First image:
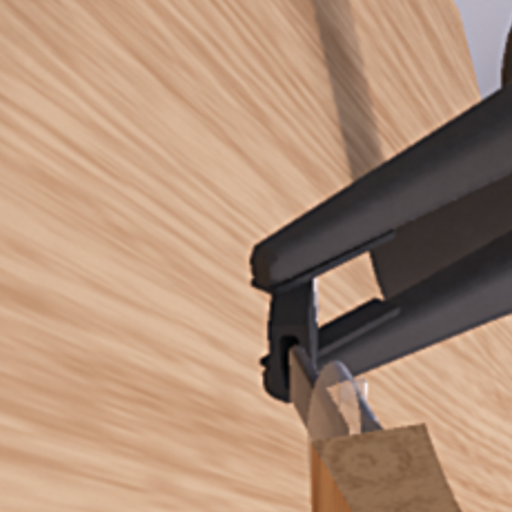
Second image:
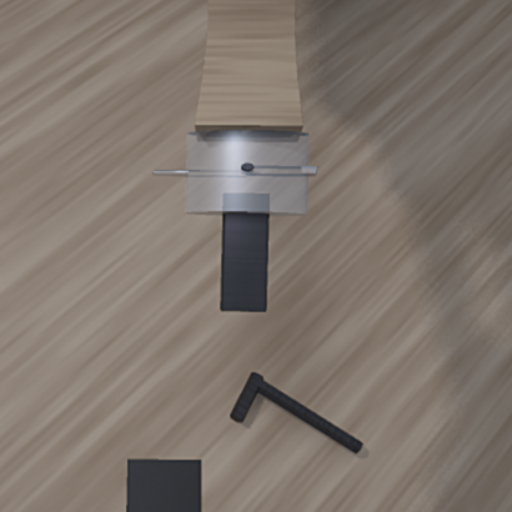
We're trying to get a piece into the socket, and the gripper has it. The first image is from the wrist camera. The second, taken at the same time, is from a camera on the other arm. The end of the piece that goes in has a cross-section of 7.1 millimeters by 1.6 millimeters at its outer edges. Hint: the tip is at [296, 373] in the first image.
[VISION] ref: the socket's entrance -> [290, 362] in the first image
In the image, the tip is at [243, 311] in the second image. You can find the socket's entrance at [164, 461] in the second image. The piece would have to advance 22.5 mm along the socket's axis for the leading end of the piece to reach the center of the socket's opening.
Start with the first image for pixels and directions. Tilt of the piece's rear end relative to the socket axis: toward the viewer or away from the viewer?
toward
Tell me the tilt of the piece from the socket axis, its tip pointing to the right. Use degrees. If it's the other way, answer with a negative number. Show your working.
Tip at [296, 373]
20 mm back along its center line: [348, 466]
If it were straight, that would be at [288, 477]
The difference has a component of 58.4 px to the right
At about 10.17 px/mm, that's 58.4 / 10.17 = 5.7 mm
Its rear end leans asin(5.7 / 20) = 17° that way, so its tip points to the left
Answer: -17
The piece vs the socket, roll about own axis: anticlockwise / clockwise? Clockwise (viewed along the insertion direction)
clockwise
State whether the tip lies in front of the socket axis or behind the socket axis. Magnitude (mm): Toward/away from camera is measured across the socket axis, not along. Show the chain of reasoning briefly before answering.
The first image: tip at [296, 373], socket at [290, 362]
The second image: tip at [243, 311], socket at [164, 461]
Let g be the gap along the axis, d the offset away from the first image's camera, and s the offset to the right in the first image
s ≈ 0.8 mm
In the first image it looks 1.1 mm out along the axis: 0.51 g + 0.86 d = 1.1
In the second image it looks 22.6 mm out along the axis: 0.99 g - 0.02 d + 0.14 s = 22.6
Solving: g = 22.5 mm, d = -12.0 mm
Answer: 12.0 mm in front
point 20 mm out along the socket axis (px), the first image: [283, 450]
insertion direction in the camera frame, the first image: [-0.08, -0.46, 0.88]
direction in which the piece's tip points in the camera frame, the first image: [-0.37, -0.41, 0.83]
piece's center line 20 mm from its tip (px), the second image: [246, 179]
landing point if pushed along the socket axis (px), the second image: [245, 460]
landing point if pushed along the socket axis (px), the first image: [304, 279]
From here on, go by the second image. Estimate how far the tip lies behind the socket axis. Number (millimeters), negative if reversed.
-2.1
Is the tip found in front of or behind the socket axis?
in front
